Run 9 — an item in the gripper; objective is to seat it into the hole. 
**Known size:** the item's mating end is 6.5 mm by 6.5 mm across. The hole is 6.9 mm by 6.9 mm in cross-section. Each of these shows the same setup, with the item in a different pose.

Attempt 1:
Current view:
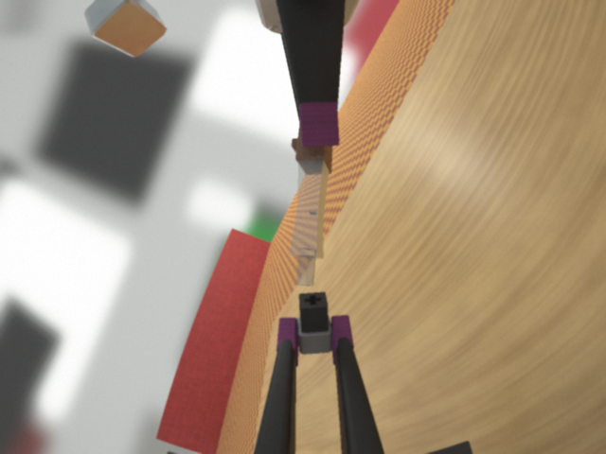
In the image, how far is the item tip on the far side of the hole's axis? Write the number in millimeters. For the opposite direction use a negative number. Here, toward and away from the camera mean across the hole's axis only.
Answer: 1.3

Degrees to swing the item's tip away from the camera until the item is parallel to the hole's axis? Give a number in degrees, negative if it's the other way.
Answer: 29

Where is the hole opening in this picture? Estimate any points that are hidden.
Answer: (312, 299)

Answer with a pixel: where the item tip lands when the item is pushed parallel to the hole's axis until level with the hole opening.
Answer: (305, 298)

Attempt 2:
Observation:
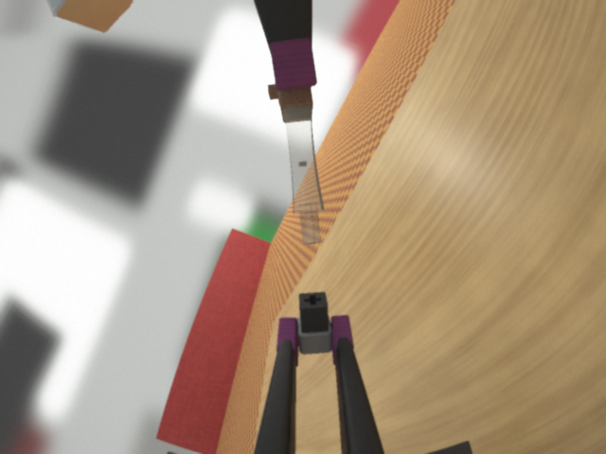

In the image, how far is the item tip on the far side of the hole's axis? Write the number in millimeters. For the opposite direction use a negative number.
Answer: 1.7

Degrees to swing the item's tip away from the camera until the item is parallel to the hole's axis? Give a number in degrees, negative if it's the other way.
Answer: 16

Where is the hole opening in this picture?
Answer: (312, 299)

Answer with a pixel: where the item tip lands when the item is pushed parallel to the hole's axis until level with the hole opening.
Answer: (314, 297)

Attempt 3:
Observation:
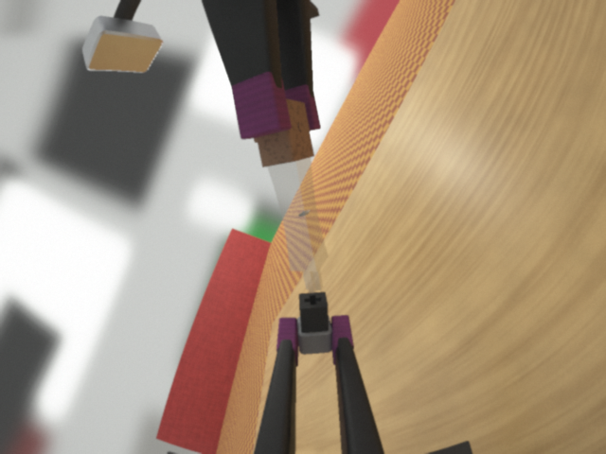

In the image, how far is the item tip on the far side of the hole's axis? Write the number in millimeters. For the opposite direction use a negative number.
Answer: 2.3

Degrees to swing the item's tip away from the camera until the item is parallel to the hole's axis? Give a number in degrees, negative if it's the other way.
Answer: 0

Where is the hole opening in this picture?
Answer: (312, 299)

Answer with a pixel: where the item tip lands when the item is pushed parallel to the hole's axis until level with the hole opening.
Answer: (315, 296)

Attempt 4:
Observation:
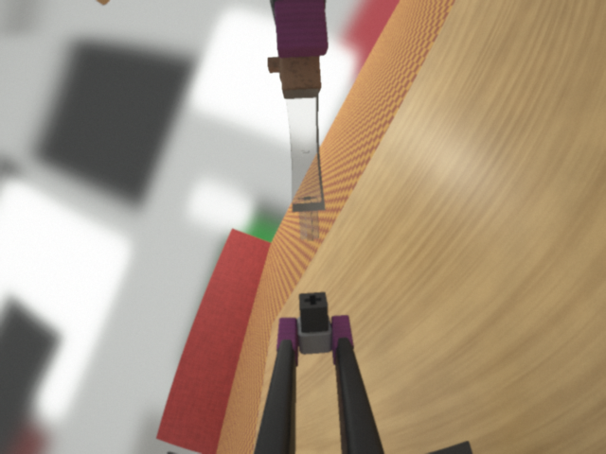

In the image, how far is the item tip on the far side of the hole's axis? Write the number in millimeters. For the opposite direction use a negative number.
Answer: 0.0

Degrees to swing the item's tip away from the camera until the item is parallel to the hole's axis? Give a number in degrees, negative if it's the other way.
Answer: 0

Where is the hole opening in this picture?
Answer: (312, 299)

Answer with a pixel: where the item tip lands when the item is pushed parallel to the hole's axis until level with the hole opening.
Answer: (312, 299)

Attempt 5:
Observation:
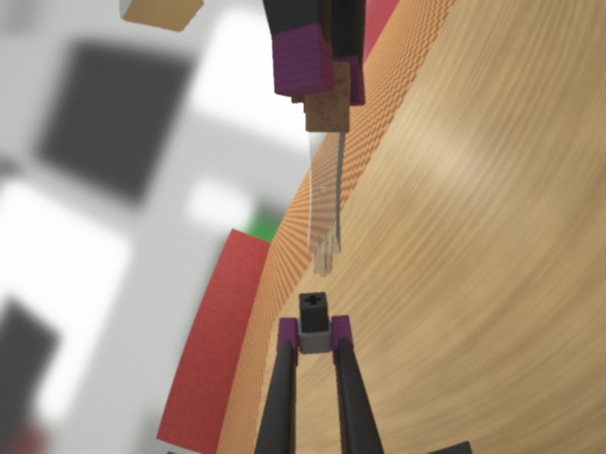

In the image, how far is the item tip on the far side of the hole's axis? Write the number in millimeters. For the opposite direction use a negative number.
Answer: -1.3

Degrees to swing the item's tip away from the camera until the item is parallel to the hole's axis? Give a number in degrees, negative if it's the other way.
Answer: -5

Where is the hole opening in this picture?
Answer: (312, 299)

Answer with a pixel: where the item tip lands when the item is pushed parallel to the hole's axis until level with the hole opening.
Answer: (323, 301)

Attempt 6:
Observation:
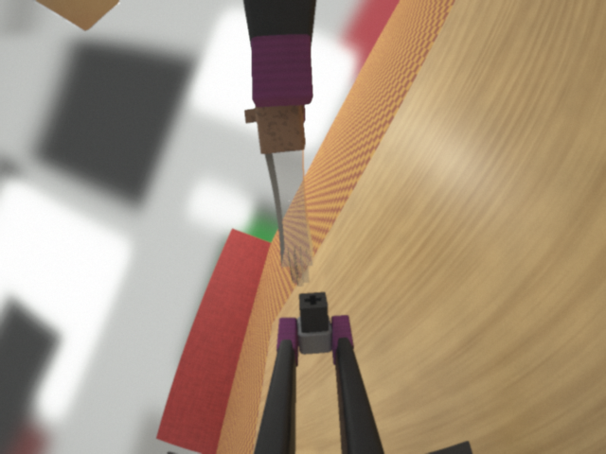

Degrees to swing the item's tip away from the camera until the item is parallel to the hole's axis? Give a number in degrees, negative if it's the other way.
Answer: -8

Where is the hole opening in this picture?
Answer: (312, 299)

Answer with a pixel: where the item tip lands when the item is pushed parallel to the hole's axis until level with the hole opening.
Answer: (302, 300)

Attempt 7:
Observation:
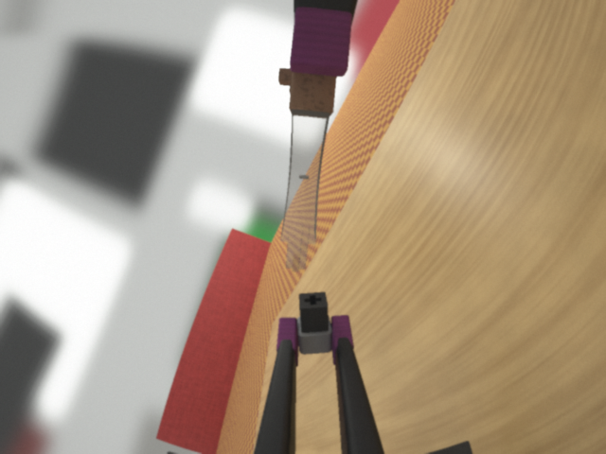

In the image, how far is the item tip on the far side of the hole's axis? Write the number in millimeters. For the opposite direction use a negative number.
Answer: -7.7

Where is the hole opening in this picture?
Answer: (312, 299)

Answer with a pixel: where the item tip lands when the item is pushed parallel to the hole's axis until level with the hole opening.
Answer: (299, 312)
